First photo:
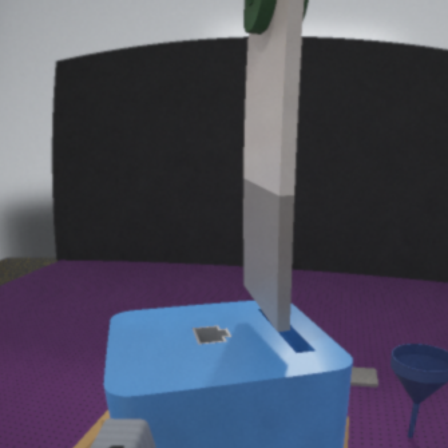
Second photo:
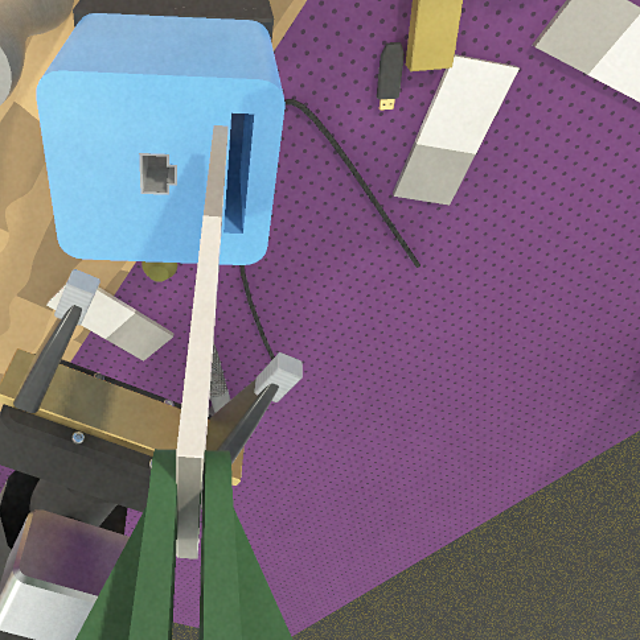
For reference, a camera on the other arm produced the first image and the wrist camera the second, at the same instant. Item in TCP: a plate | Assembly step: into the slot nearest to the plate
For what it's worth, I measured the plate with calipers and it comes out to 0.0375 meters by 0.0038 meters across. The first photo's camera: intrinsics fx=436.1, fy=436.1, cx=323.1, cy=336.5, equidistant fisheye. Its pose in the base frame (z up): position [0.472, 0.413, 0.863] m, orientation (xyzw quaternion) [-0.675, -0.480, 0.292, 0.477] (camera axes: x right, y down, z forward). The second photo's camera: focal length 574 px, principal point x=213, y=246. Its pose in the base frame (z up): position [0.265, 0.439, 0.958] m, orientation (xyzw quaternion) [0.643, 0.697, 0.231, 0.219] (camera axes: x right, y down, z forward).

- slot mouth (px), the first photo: x=283, y=327
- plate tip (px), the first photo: x=264, y=305
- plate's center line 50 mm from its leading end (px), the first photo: x=266, y=141
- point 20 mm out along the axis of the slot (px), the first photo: x=285, y=266
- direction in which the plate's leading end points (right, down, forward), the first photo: [-0.05, 0.89, 0.46]
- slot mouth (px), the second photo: x=237, y=177
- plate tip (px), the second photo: x=217, y=184
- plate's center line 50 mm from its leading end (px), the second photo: x=205, y=321
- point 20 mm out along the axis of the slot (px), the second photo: x=239, y=216
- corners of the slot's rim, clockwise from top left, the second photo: x=231, y=113, x=254, y=114, x=243, y=233, x=223, y=233
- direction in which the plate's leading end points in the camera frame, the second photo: [0.06, -0.67, 0.74]
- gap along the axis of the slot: 7.2 mm
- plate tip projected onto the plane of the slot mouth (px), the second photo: x=217, y=171
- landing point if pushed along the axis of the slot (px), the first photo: x=264, y=327

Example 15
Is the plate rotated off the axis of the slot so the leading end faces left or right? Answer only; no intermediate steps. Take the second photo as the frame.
right

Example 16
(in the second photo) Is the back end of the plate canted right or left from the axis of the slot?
left

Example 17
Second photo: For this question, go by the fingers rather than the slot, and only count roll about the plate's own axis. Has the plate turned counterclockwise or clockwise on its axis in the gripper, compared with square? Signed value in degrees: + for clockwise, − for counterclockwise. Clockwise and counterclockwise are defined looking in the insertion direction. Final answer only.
0

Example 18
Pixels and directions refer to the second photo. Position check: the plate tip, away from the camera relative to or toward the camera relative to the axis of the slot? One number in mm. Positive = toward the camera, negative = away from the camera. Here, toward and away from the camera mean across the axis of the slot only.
2.2

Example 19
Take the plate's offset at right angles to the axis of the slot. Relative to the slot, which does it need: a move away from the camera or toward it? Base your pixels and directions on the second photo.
away

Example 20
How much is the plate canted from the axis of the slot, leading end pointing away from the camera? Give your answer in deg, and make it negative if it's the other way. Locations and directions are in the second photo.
-5

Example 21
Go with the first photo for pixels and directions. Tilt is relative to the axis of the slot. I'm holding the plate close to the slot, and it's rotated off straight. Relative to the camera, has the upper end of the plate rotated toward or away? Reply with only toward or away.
toward

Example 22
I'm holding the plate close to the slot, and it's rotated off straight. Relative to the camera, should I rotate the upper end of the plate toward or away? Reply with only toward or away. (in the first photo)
away

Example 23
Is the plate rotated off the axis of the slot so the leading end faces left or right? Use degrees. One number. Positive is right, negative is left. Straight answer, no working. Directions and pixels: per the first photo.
1

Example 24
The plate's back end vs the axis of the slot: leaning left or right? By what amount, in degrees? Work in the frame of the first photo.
left, 1°
